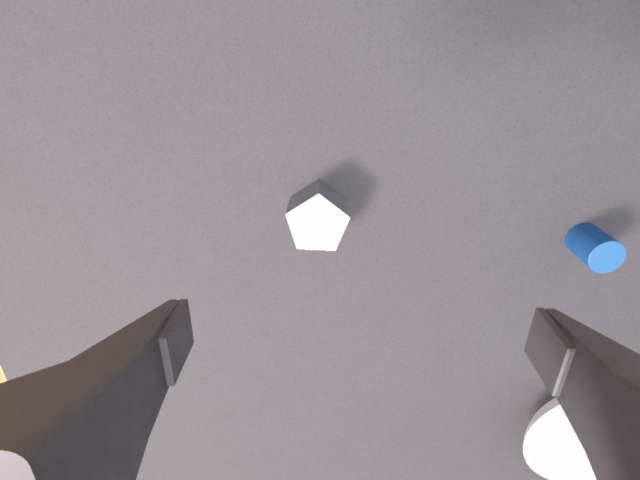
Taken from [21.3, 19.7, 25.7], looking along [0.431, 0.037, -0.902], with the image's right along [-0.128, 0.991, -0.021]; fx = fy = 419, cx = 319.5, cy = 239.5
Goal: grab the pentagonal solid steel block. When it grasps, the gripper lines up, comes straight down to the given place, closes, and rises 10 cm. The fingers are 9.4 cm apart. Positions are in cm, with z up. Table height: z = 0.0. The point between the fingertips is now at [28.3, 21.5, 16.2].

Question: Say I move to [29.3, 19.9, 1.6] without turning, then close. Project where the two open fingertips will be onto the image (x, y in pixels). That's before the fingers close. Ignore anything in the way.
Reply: [237, 185] and [393, 188]

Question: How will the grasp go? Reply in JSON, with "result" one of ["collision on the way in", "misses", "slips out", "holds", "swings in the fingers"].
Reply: {"result": "slips out"}

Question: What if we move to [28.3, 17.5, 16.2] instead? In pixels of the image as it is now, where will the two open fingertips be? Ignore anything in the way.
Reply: [45, 303] and [385, 311]

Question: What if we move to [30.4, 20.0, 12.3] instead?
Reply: [182, 299] and [427, 305]

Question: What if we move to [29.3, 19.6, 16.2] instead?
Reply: [126, 341] and [452, 350]

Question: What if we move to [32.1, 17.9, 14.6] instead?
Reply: [102, 368] and [370, 375]

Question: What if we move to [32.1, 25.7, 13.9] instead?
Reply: [322, 379] and [578, 386]

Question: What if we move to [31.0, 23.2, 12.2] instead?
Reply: [264, 319] and [504, 325]
